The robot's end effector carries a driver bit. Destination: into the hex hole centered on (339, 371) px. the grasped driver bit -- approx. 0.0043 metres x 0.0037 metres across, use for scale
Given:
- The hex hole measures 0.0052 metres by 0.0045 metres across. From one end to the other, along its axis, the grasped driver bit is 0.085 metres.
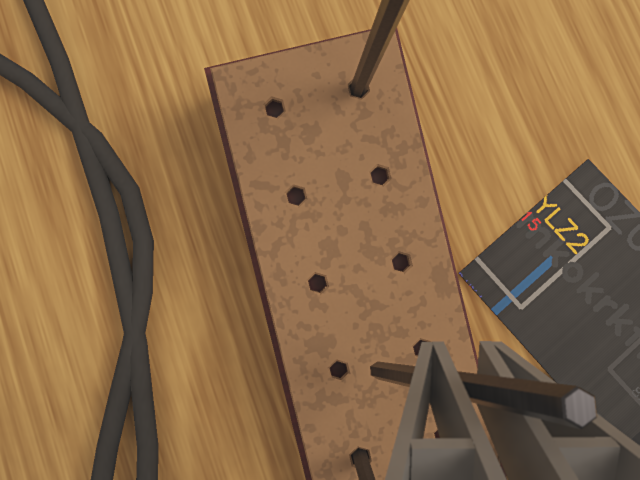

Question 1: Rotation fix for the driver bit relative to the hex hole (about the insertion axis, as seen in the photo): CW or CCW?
CCW
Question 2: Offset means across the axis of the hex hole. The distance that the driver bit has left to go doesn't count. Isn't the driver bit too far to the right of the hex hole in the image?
Yes
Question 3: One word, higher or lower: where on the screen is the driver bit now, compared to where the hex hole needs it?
higher
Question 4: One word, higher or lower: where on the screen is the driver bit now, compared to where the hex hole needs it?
higher
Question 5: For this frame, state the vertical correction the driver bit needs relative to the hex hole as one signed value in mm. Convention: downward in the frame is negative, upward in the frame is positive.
-2 mm
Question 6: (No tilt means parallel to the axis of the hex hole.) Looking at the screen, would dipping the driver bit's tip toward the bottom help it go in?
No
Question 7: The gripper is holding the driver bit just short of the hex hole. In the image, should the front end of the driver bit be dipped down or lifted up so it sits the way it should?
up
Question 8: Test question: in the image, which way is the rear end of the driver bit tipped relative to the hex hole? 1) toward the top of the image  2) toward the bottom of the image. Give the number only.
1
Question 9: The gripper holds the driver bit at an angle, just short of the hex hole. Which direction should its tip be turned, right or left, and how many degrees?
Right, 6.3 degrees
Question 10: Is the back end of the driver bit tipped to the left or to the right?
right
